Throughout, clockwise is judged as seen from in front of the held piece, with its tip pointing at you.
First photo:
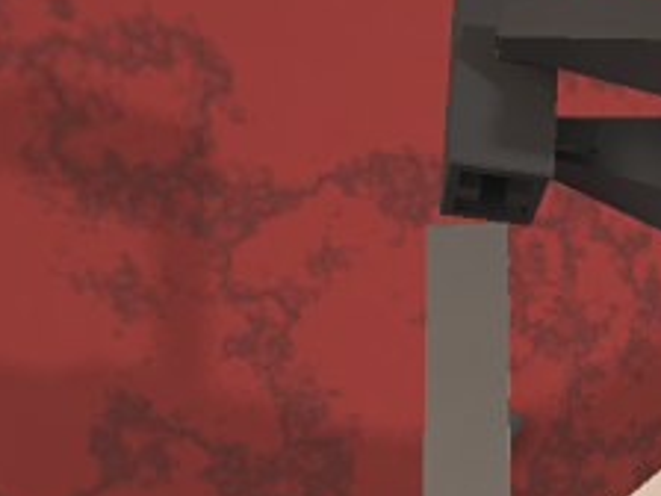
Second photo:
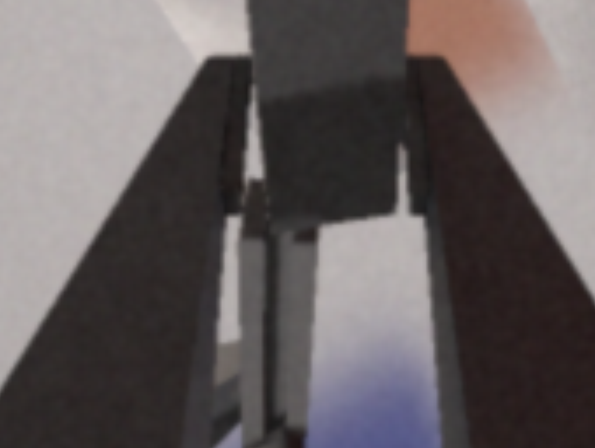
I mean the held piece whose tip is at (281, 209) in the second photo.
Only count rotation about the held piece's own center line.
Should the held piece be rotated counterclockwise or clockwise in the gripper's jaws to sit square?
Counterclockwise

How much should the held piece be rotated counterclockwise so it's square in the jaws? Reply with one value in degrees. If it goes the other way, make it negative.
4

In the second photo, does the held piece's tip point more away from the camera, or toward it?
Toward

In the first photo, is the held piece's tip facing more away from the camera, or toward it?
Away
